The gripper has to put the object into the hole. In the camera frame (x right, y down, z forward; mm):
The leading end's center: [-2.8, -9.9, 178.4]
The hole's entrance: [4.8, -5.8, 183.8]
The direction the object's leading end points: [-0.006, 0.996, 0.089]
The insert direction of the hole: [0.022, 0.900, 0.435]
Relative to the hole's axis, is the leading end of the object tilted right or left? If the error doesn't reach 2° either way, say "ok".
ok
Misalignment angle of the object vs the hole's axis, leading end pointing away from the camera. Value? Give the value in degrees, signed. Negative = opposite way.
-21
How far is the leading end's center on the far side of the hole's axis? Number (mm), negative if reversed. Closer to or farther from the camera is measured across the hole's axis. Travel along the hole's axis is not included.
-3.0
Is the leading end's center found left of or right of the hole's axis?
Left
